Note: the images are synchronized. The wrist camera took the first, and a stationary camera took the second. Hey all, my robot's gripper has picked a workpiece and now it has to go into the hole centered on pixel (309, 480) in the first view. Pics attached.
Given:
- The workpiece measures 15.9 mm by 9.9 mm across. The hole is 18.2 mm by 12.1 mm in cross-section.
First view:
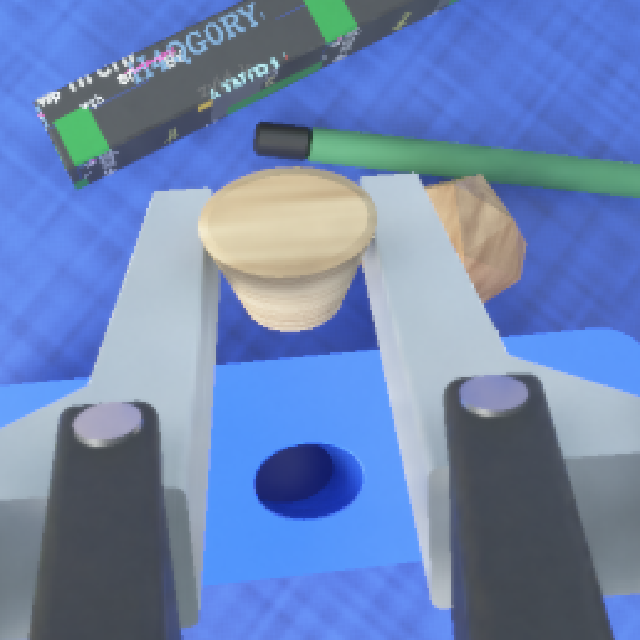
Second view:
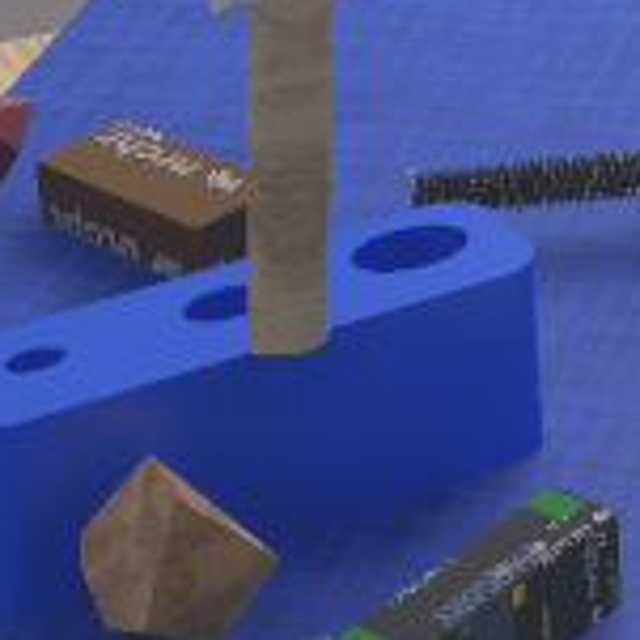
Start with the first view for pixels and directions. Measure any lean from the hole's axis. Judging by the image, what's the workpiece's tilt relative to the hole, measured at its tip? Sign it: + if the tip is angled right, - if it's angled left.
6°
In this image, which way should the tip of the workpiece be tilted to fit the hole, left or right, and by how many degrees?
Left, 6 degrees
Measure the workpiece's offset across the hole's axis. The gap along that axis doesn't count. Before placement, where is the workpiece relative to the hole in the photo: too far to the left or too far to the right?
It's too far to the left.
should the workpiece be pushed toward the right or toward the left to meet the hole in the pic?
toward the right
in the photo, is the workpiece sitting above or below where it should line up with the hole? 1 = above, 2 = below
1
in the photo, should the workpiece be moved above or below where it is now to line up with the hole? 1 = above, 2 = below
2
